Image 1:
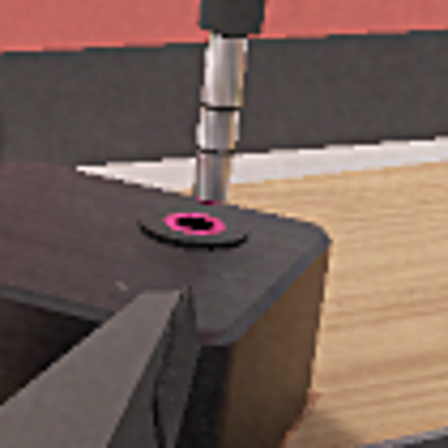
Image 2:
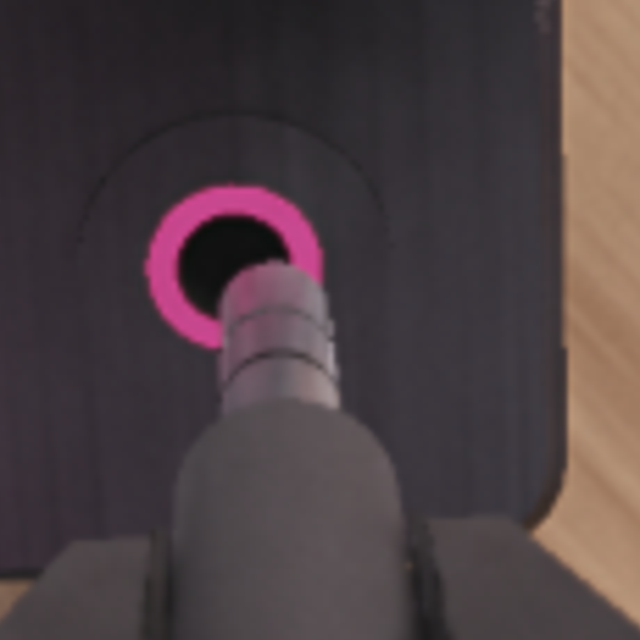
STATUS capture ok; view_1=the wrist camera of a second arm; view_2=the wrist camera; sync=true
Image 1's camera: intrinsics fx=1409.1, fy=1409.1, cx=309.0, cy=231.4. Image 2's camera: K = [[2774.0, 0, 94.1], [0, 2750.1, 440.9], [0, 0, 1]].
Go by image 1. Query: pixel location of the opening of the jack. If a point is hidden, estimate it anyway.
[194, 223]

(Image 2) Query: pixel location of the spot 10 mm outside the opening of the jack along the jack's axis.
[235, 321]

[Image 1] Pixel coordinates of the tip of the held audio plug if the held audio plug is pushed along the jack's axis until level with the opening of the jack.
[207, 221]

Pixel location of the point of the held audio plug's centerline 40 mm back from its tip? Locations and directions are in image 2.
[291, 584]

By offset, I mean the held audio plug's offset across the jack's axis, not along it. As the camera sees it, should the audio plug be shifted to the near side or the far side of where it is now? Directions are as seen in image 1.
the near side

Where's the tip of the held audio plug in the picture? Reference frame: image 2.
[273, 309]

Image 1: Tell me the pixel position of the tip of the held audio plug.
[209, 200]

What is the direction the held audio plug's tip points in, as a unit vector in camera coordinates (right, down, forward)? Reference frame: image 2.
[0.04, -0.36, 0.93]

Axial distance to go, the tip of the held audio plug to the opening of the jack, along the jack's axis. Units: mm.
3.9 mm

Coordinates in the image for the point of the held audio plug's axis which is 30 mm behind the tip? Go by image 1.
[229, 29]

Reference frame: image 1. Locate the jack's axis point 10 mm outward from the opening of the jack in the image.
[201, 168]

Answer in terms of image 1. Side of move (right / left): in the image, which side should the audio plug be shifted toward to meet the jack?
Left

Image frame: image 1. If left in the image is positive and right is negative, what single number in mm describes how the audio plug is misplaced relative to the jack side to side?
-2.1 mm

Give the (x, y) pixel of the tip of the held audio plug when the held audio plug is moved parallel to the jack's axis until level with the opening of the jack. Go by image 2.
[272, 289]

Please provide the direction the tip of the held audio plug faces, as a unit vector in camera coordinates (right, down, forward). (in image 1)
[-0.13, 0.94, 0.32]

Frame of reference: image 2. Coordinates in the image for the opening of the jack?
[234, 268]
